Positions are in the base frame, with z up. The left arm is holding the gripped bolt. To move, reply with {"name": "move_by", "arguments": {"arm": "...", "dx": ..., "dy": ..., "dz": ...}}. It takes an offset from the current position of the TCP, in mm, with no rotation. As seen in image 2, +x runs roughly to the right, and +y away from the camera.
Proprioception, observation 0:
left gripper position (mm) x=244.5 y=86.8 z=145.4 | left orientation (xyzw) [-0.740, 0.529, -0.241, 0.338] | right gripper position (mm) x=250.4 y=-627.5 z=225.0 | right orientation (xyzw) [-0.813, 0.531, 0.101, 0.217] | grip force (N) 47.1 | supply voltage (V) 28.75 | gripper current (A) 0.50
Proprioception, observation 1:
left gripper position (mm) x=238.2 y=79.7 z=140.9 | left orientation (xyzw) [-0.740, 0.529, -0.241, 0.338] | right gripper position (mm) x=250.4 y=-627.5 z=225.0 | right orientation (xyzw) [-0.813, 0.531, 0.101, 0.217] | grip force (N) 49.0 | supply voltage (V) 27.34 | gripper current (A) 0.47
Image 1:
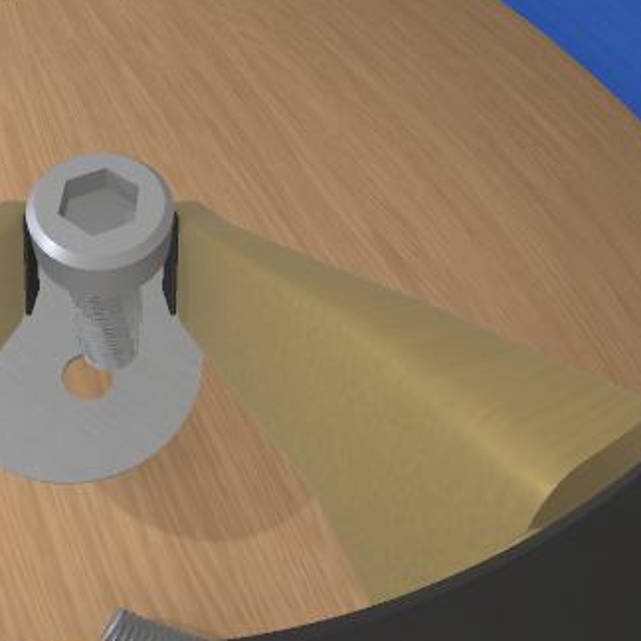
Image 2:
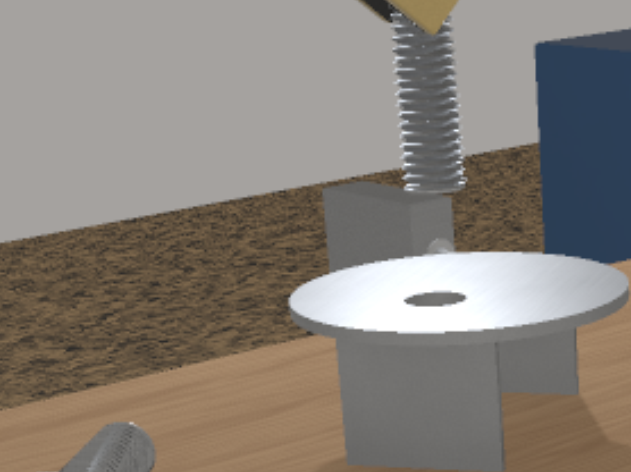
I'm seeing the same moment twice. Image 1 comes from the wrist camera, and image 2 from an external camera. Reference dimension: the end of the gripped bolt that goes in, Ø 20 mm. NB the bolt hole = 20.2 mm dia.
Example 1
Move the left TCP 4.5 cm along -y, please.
{"name": "move_by", "arguments": {"arm": "left", "dx": 0.0, "dy": -45.0, "dz": 0.0}}
